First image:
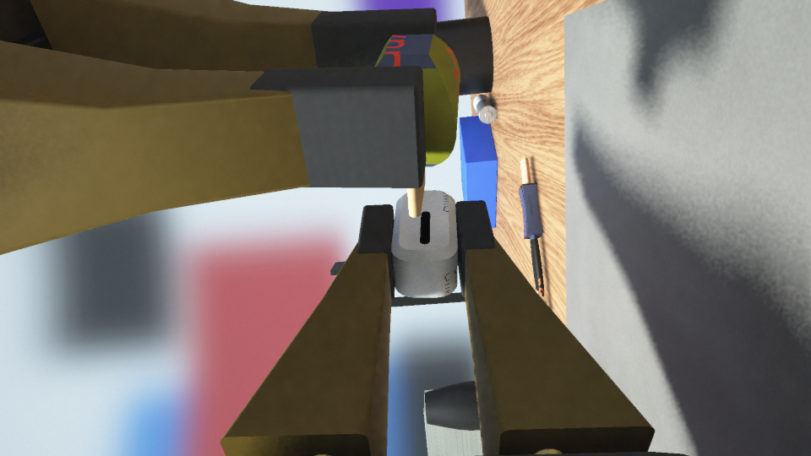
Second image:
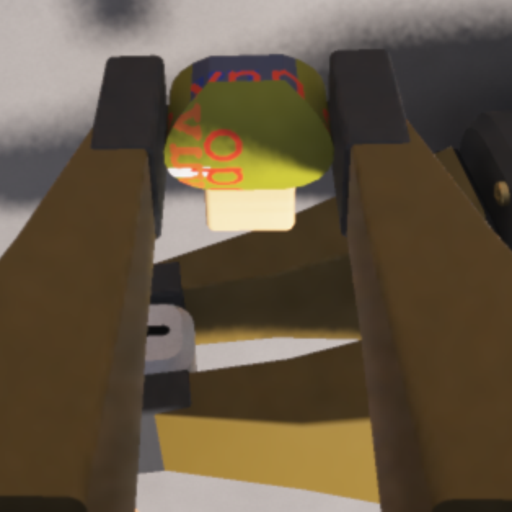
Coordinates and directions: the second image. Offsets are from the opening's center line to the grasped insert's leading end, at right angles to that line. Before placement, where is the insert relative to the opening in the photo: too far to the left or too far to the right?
It's too far to the right.
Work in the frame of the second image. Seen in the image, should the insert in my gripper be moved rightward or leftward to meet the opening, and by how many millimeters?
Leftward, 24.1 mm
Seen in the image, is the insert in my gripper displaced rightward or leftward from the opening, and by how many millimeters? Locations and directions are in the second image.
Rightward, 24.1 mm
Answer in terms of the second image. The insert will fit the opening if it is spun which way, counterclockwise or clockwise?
counterclockwise
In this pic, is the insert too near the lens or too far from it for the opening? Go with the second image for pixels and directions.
Too near
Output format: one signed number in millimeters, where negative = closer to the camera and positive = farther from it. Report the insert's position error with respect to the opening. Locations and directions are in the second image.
-1.1
